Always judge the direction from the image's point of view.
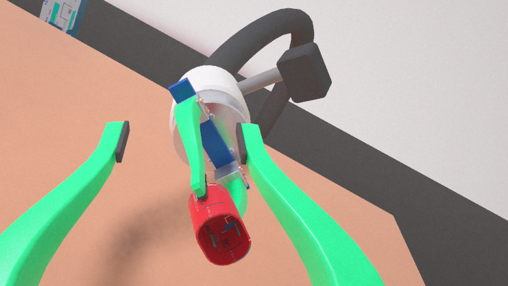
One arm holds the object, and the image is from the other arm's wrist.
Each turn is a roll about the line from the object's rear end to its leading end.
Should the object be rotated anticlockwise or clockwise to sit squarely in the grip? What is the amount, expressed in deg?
anticlockwise, 5 degrees
